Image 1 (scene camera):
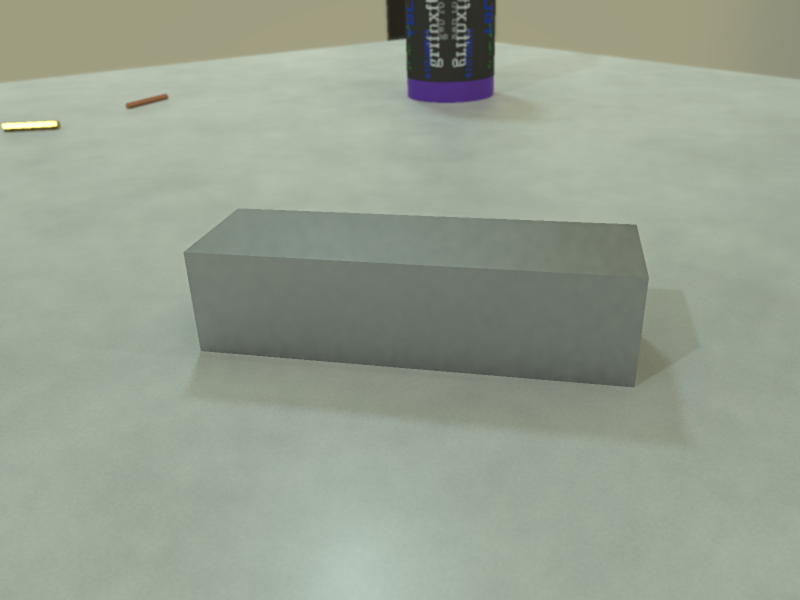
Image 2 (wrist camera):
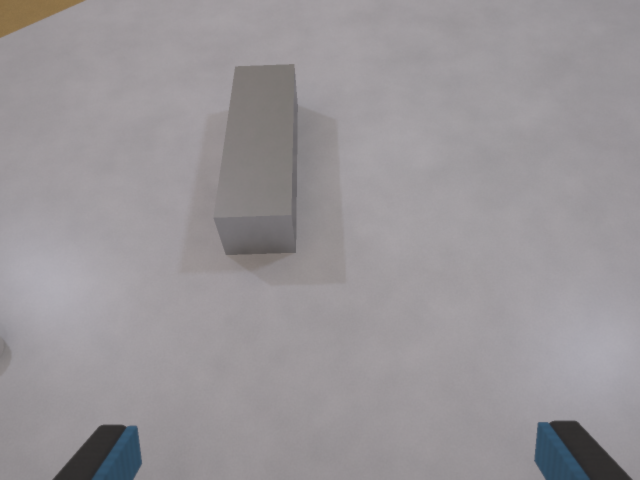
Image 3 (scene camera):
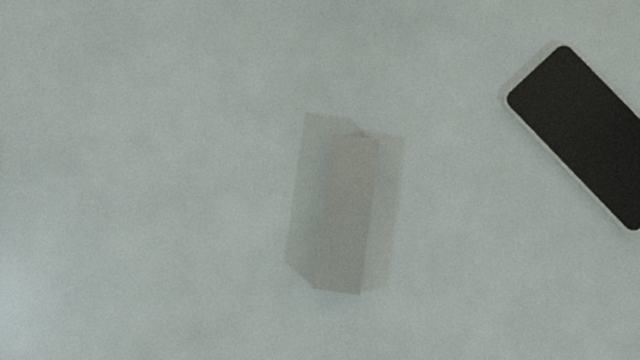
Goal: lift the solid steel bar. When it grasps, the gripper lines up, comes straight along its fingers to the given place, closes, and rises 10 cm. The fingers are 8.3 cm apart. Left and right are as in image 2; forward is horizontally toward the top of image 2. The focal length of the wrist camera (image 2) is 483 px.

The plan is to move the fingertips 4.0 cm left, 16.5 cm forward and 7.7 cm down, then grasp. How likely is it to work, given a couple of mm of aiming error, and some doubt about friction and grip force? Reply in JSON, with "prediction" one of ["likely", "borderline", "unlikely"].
{"prediction": "borderline"}
